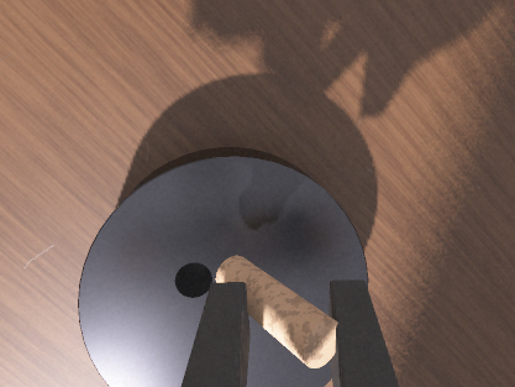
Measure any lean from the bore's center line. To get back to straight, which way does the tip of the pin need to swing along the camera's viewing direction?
Away from the camera
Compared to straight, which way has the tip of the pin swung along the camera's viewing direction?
Toward the camera
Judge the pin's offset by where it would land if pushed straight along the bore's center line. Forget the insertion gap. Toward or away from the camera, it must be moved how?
Away from the camera
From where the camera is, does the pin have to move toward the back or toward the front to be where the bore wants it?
back
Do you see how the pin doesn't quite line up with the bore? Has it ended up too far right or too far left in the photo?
It's ended up too far right.
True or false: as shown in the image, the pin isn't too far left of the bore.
True
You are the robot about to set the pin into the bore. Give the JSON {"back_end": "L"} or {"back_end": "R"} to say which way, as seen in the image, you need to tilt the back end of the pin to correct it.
{"back_end": "L"}
